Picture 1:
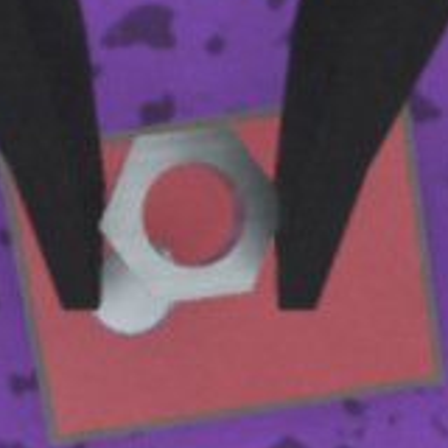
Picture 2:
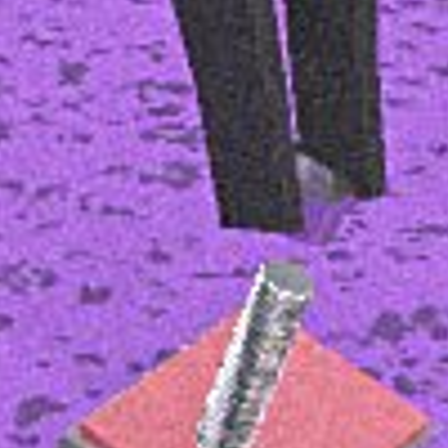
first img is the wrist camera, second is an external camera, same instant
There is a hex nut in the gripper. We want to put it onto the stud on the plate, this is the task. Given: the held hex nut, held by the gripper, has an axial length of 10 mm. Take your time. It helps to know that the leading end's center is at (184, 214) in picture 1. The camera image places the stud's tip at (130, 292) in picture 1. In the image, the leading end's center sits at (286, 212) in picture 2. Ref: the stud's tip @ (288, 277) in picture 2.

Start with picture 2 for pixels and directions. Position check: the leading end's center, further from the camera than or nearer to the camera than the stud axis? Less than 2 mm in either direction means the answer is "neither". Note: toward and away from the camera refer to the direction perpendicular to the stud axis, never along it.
further
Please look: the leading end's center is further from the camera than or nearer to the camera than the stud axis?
further
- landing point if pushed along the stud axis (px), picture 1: (185, 214)
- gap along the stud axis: 6.4 mm
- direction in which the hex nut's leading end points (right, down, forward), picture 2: [-0.38, 0.75, 0.54]
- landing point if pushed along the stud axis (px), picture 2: (276, 237)
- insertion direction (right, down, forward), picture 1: [0.00, -0.14, 0.99]
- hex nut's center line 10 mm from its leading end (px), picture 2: (305, 172)
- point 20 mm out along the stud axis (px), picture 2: (319, 198)
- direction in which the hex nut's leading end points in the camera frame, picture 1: [-0.11, -0.15, 0.98]
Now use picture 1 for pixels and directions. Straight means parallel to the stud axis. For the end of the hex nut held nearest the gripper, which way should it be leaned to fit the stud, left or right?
left
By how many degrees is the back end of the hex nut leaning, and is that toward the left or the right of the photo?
6°, toward the right.
